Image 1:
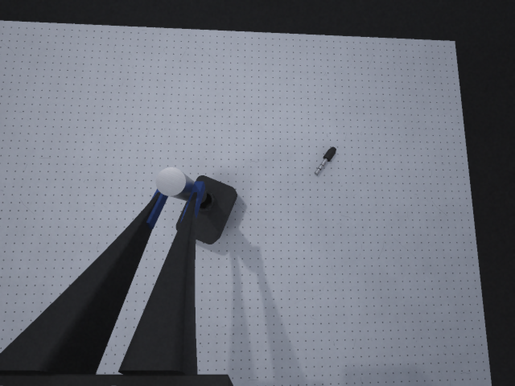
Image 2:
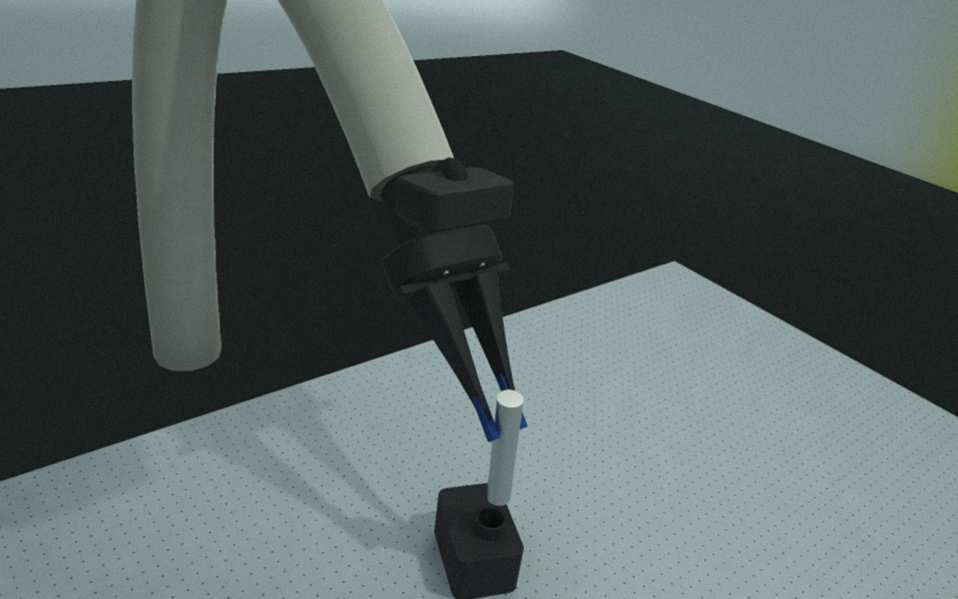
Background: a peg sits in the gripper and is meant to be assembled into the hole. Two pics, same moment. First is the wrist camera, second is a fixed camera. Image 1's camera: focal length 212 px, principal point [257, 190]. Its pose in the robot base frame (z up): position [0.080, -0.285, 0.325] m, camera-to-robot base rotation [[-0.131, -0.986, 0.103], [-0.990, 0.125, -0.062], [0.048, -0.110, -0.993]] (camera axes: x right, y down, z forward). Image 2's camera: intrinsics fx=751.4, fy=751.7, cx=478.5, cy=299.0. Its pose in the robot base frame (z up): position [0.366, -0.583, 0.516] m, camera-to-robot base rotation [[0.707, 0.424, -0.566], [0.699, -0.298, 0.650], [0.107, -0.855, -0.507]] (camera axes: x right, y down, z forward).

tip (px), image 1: [198, 195]
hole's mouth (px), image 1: [203, 200]
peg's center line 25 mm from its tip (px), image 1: [193, 193]
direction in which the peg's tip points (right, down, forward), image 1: [-0.10, 0.11, 0.99]
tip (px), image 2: [498, 496]
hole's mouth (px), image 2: [491, 516]
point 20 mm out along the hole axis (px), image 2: [494, 498]
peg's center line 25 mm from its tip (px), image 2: [501, 473]
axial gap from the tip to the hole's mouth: 26 mm
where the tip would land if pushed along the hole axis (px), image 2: [494, 519]
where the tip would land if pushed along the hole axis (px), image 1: [202, 197]

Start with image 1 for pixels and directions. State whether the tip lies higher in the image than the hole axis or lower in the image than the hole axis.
higher

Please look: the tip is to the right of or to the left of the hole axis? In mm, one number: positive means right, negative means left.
0

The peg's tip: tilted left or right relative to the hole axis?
left

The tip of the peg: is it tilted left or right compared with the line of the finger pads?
left

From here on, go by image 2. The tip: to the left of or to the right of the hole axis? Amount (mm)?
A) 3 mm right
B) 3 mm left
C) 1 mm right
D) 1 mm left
A

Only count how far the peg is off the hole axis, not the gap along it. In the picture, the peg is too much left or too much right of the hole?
Too much right

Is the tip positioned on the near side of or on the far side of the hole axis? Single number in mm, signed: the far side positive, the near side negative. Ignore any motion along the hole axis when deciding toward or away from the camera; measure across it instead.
-2
